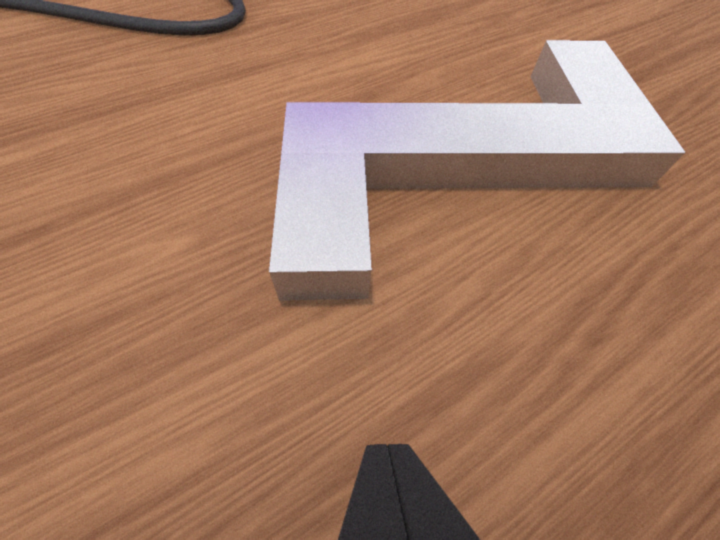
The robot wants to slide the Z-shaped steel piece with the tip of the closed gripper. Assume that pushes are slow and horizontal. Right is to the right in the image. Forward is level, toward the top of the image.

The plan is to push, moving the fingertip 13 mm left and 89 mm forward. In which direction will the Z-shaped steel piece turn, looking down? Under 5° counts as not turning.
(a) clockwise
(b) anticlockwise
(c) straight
a
